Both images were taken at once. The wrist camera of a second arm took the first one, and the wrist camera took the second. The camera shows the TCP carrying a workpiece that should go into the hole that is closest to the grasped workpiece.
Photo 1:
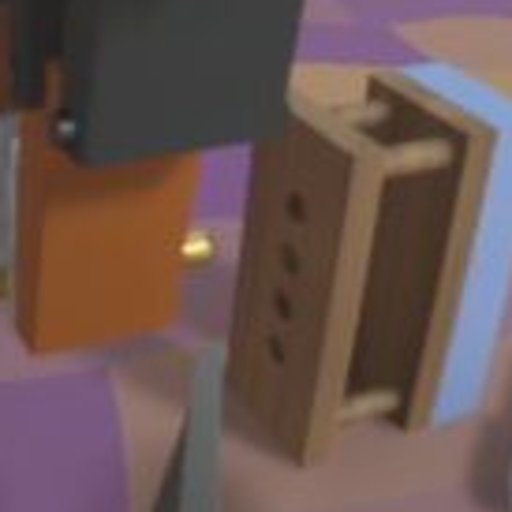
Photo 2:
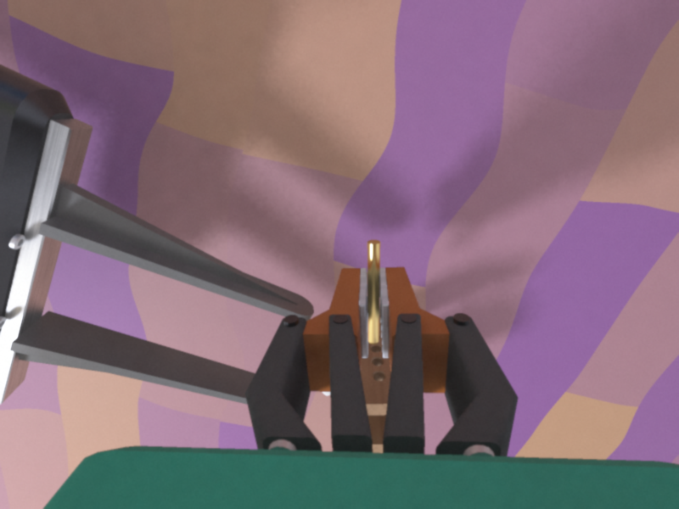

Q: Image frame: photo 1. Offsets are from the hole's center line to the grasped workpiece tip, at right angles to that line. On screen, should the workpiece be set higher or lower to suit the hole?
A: higher
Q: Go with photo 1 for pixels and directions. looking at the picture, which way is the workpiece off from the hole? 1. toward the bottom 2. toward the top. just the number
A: 1
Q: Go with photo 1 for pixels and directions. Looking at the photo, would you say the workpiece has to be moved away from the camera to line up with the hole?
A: Yes
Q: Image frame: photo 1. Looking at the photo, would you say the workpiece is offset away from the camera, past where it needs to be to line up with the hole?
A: No
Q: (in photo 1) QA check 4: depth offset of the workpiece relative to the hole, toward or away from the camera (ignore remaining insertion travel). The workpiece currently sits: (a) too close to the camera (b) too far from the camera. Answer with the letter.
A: a
